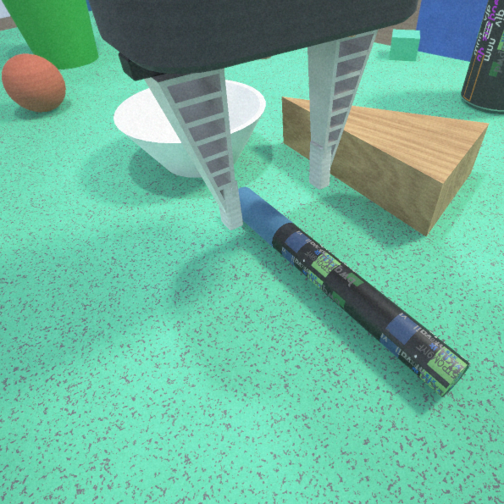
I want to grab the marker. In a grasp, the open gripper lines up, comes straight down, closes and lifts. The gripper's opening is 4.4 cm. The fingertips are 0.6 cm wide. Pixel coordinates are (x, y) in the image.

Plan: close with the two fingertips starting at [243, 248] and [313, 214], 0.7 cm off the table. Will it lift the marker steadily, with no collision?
Yes
